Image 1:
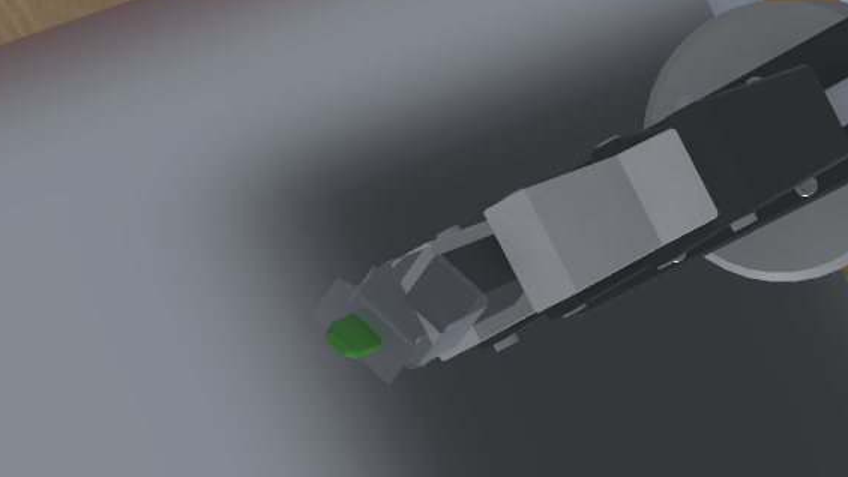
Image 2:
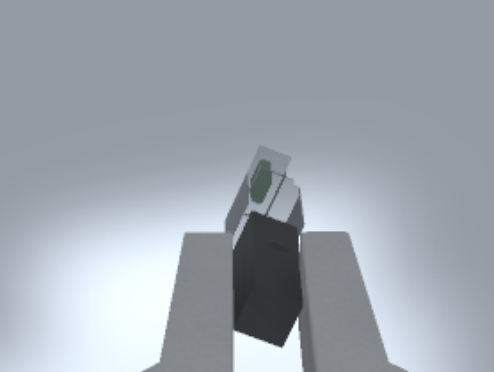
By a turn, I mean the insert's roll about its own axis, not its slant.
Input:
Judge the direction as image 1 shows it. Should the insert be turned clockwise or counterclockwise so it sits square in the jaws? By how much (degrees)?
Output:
Clockwise, 23°
